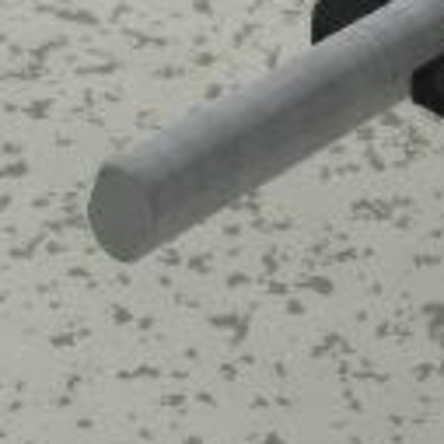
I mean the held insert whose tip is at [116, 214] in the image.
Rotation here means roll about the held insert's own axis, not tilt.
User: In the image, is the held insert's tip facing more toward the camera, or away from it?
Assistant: Toward
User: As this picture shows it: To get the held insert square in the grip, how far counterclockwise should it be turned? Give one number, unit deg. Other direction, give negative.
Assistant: 18.4
